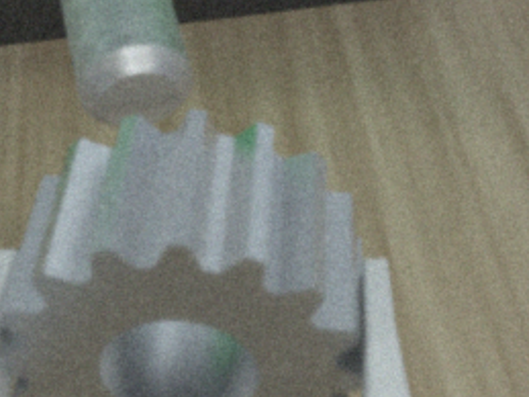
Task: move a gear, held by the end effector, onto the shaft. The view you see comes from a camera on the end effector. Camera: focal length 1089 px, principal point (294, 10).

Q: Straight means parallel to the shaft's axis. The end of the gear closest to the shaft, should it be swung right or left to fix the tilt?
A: It should be swung left.

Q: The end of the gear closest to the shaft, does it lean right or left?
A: It leans right.

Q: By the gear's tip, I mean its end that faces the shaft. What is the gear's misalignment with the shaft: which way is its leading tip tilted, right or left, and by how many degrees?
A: Right, 17 degrees

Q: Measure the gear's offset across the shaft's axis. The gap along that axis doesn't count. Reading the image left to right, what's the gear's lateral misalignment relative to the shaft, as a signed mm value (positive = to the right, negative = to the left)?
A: +2.2 mm

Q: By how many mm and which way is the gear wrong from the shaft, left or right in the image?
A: 2.2 mm right

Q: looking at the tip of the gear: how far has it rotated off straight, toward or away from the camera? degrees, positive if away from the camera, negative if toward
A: +9°

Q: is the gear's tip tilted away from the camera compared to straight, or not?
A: yes

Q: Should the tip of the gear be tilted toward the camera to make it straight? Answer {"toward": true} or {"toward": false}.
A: {"toward": true}

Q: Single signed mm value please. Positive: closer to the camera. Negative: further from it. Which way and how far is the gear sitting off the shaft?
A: 2.1

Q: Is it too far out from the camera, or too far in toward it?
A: Too far in toward the camera, 2.1 mm.

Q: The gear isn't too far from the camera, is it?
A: No, it isn't.
